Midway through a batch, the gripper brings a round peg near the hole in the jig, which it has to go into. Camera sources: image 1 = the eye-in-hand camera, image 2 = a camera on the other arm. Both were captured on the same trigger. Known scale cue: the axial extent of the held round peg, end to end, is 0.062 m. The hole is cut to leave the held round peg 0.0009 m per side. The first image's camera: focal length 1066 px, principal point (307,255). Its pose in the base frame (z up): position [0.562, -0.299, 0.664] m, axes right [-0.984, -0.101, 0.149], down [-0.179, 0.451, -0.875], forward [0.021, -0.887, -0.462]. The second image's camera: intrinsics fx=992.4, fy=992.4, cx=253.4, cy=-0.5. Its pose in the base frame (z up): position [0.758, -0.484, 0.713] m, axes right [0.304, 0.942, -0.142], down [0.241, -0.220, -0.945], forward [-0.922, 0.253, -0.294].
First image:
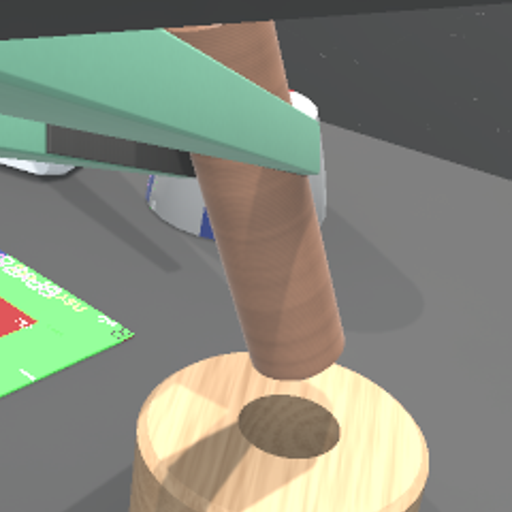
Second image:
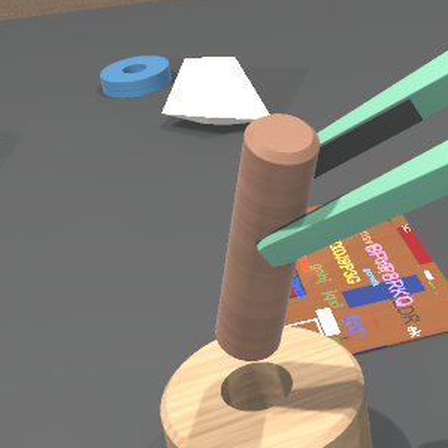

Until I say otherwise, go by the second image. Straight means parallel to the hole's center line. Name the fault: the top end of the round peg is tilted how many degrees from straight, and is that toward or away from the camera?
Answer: 17 degrees toward the camera
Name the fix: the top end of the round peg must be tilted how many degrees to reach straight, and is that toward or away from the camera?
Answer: 17 degrees away from the camera
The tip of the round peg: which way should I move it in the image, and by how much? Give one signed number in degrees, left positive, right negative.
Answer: -13°
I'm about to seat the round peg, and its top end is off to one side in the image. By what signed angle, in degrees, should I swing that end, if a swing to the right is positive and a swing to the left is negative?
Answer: -13°
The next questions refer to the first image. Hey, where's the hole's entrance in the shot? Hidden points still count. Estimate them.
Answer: (289,425)
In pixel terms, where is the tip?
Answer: (299,355)
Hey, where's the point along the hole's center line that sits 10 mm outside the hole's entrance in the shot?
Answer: (298,376)
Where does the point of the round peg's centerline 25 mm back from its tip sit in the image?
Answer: (266,228)
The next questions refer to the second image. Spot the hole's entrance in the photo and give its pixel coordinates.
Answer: (256,385)
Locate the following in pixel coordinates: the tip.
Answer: (247,338)
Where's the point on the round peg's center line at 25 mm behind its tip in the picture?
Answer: (260,262)
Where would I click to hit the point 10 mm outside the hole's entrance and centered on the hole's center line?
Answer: (250,350)
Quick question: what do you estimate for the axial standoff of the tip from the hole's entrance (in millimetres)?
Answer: 14 mm
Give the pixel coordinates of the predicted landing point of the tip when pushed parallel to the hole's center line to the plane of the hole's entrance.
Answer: (255,387)
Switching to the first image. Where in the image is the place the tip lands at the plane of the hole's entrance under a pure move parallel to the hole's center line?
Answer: (287,423)
